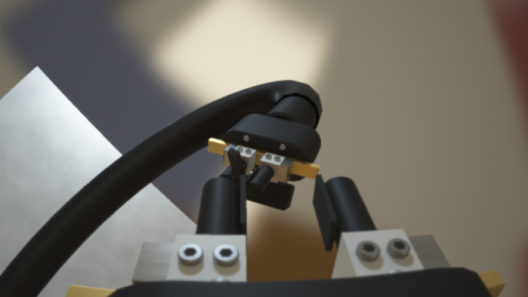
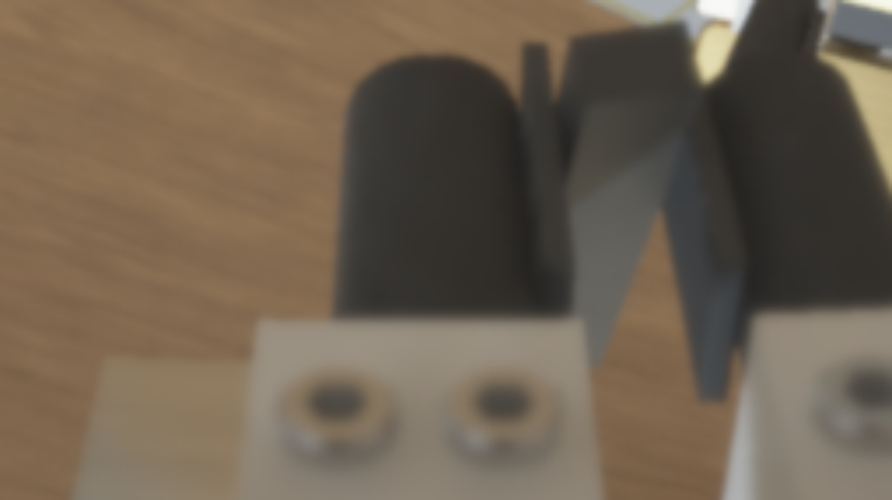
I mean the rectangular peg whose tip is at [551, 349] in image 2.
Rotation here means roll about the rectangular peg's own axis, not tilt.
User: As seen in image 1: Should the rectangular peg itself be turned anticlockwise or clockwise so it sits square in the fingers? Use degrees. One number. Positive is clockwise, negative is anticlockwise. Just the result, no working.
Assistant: -10
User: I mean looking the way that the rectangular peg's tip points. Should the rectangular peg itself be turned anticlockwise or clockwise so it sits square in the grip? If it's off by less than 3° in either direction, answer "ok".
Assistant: clockwise
